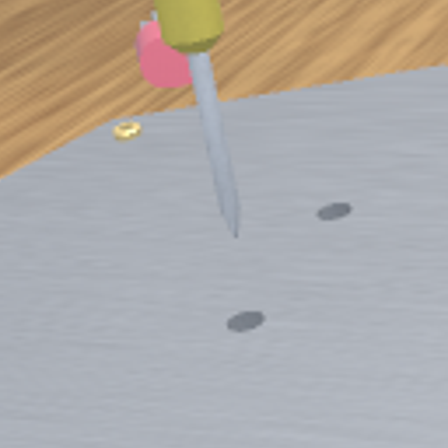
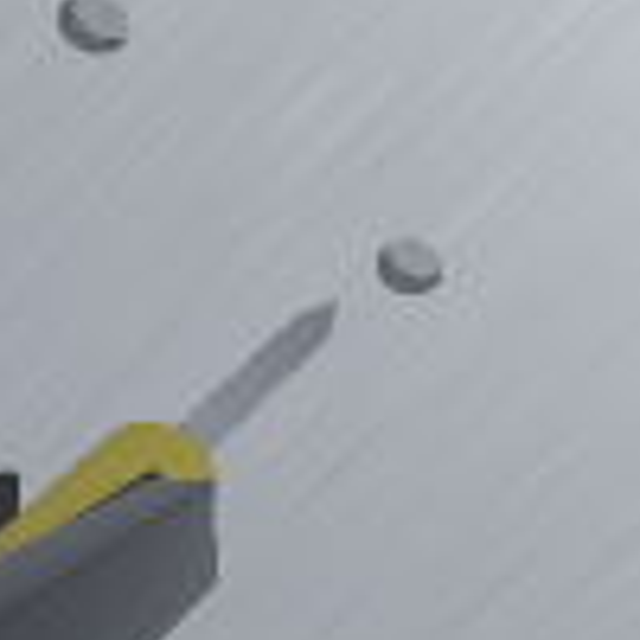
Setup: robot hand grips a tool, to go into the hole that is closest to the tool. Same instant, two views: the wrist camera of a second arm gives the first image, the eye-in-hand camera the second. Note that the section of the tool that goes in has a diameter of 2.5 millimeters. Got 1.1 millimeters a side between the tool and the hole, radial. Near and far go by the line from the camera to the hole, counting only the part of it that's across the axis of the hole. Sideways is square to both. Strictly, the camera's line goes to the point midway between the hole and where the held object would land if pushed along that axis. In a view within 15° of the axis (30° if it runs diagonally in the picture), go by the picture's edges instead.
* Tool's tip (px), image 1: [236, 237]
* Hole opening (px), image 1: [245, 321]
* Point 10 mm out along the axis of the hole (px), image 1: [228, 250]
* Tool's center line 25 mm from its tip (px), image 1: [194, 39]
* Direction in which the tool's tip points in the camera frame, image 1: [0.17, 0.94, 0.30]
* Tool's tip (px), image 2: [334, 305]
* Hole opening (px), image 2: [409, 266]
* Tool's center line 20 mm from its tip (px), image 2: [198, 435]
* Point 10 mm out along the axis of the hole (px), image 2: [374, 330]
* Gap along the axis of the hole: 10 mm
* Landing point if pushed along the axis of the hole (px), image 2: [371, 243]
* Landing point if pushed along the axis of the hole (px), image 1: [253, 307]

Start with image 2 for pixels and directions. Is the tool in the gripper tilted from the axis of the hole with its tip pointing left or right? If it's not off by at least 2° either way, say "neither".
Right

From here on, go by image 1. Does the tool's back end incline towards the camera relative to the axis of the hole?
No

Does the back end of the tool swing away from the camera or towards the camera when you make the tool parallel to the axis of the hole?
Towards

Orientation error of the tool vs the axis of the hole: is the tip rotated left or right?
Left

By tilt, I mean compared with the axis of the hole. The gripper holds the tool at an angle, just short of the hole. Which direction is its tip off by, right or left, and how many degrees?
Left, 2 degrees
